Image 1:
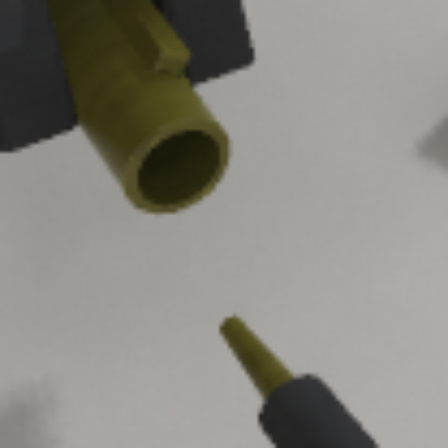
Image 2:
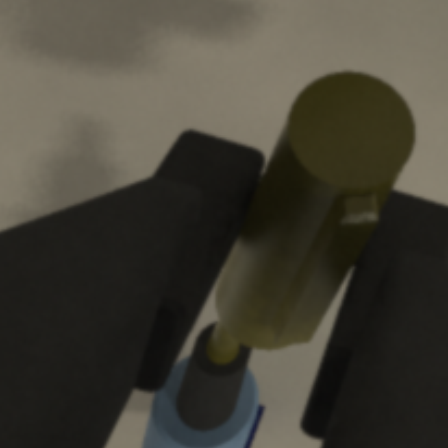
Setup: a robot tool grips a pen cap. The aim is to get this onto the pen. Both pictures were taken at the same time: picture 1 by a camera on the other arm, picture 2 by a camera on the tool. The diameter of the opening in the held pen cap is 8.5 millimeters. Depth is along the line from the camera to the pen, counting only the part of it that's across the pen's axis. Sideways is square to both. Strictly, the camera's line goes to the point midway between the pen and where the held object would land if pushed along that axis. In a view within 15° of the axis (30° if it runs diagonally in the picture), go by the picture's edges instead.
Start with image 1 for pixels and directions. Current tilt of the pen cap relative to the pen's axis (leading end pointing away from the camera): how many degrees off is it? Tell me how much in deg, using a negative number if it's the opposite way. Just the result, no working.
-1
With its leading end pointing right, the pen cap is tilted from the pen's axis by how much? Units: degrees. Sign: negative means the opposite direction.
-3
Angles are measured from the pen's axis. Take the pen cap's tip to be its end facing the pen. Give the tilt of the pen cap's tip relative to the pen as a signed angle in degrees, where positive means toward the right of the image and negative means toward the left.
-3°
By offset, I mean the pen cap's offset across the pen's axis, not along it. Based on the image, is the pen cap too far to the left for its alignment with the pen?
No
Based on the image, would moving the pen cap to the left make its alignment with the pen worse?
No
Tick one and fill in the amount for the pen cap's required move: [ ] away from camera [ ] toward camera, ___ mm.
Away from camera, 2.6 mm
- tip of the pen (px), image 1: [230, 326]
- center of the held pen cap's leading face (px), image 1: [179, 168]
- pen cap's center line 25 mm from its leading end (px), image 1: [73, 19]
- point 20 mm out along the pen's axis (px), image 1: [127, 194]
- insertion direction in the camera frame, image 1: [0.50, 0.62, -0.60]
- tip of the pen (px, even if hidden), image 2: [234, 308]
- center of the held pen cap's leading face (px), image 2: [270, 296]
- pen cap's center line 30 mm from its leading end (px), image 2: [338, 157]
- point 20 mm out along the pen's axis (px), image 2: [259, 227]
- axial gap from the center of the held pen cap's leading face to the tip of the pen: 16.0 mm
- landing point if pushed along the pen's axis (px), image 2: [248, 359]
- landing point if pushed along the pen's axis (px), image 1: [265, 273]
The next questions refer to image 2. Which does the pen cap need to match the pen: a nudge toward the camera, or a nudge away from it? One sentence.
It needs a nudge away from the camera.
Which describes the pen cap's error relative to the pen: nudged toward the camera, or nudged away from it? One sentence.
It's nudged toward the camera.
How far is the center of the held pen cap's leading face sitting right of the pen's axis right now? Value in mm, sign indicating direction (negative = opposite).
3.2
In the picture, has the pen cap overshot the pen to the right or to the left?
It has overshot to the right.
